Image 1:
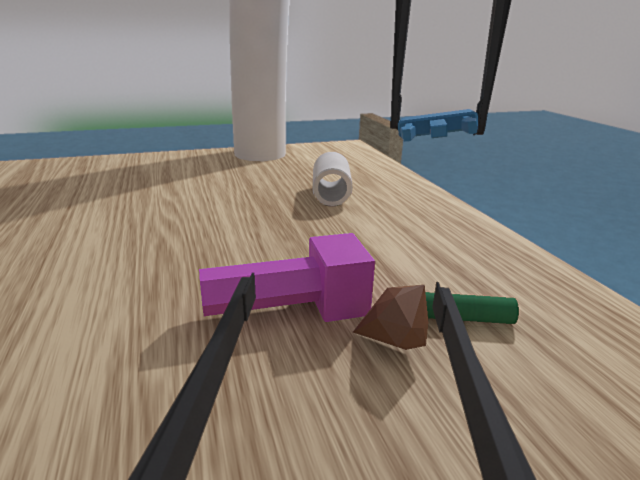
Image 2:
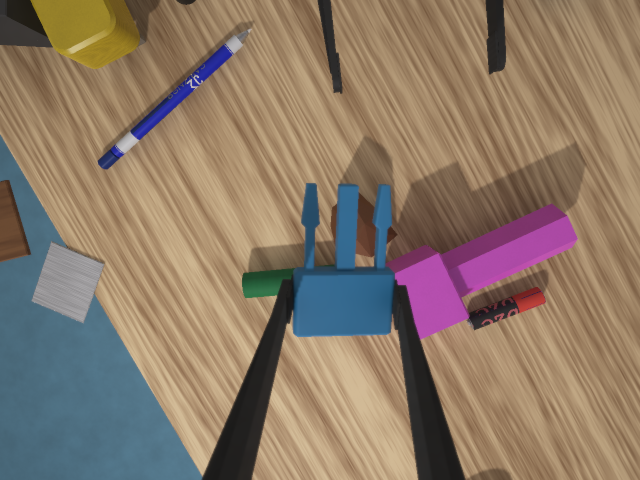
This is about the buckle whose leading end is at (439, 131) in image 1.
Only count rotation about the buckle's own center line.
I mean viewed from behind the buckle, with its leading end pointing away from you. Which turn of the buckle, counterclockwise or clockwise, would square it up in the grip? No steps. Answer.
counterclockwise
